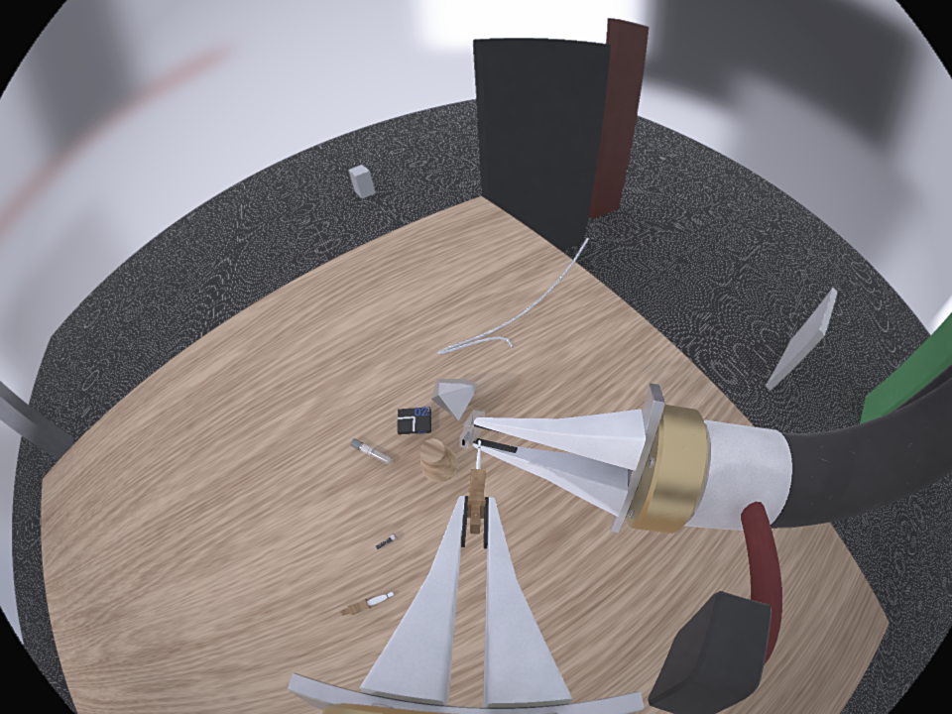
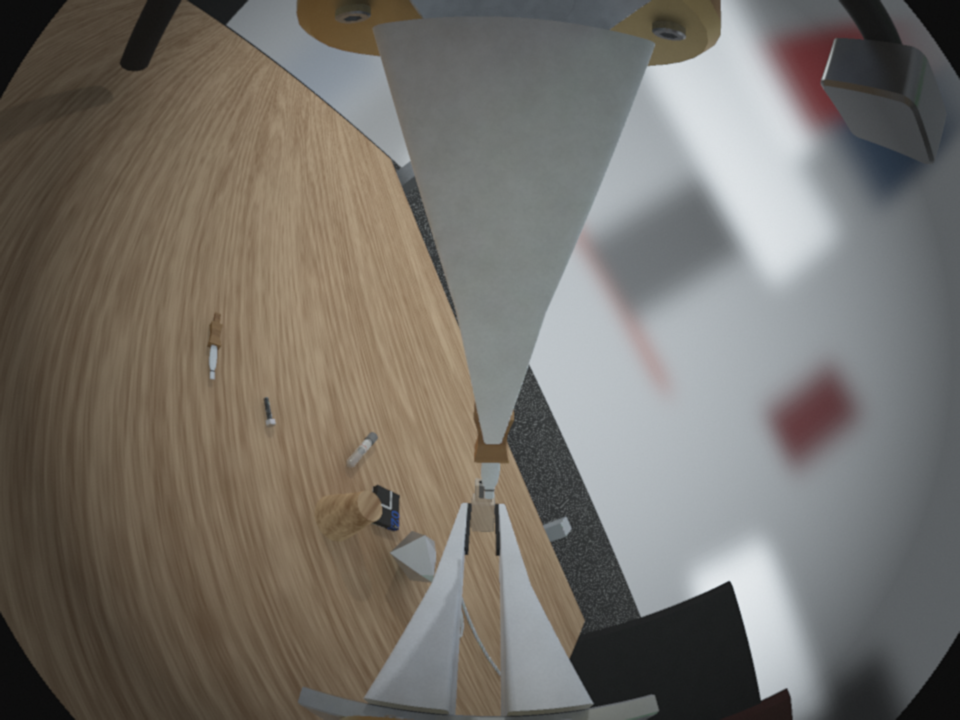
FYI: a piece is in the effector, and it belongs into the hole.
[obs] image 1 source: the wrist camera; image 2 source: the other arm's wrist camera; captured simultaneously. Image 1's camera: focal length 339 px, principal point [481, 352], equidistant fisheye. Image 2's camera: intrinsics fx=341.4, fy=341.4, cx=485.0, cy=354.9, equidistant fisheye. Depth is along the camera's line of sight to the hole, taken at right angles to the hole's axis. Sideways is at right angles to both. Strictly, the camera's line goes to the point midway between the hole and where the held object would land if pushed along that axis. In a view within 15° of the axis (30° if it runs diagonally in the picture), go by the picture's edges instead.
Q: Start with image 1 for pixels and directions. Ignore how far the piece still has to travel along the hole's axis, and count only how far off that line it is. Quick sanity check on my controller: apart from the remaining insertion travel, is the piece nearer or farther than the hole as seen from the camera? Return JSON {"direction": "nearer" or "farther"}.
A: {"direction": "nearer"}

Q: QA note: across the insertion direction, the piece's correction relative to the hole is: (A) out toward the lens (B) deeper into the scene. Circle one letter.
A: B

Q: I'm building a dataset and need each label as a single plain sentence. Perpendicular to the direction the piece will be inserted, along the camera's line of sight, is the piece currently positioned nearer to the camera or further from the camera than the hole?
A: It is positioned nearer to the camera.

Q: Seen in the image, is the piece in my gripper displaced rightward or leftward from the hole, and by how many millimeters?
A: Rightward, 7.8 mm

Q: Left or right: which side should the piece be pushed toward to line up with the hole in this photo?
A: left

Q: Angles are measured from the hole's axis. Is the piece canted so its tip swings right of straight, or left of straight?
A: Left
